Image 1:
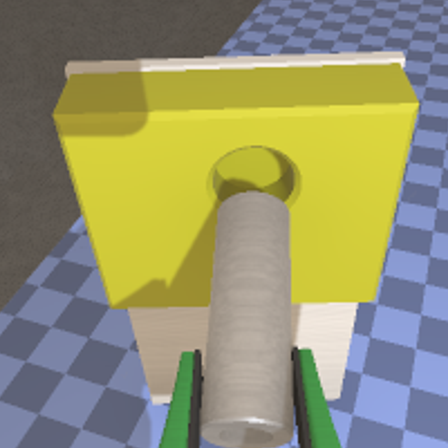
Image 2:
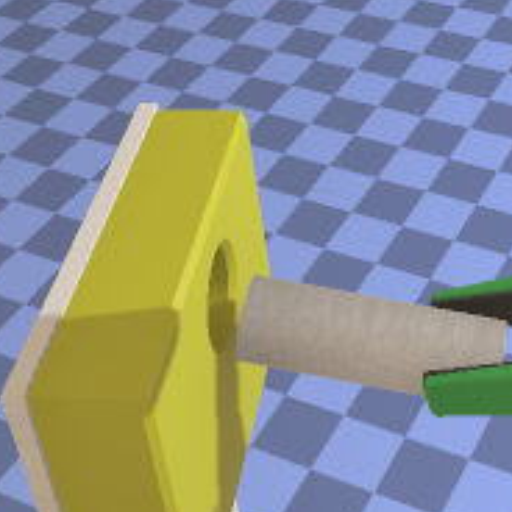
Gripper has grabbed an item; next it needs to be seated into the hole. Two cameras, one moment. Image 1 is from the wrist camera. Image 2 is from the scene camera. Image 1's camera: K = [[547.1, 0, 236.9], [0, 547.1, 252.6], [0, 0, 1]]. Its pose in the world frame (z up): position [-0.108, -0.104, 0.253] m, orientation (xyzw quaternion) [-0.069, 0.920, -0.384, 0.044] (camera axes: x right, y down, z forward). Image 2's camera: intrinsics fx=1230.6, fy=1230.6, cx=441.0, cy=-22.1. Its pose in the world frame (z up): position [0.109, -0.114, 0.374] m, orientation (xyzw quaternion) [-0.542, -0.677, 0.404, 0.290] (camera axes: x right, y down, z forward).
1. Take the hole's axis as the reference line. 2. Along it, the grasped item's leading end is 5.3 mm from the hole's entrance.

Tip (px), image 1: (253, 216)
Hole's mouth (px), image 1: (253, 186)
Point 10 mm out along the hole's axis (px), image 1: (255, 208)
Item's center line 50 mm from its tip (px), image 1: (248, 377)
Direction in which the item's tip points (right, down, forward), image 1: [0.04, -0.81, 0.59]
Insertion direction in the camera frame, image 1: [-0.01, -0.70, 0.71]
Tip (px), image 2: (246, 317)
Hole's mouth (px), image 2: (222, 295)
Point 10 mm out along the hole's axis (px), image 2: (262, 296)
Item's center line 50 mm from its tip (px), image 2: (445, 354)
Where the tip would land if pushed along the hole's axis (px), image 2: (226, 316)
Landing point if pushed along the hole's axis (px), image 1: (253, 204)
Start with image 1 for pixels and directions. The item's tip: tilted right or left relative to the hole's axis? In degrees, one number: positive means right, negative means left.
3.8
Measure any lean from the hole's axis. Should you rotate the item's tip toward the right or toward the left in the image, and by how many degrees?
Toward the left, 3.8°
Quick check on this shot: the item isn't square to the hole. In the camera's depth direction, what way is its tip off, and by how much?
Toward the camera, 9.2°
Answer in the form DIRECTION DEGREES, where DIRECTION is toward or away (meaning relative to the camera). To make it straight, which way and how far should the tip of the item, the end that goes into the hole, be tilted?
away 9.2
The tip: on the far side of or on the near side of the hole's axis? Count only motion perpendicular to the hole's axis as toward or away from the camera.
Far side
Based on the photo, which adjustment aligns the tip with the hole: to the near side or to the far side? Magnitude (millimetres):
Near side, 7 mm
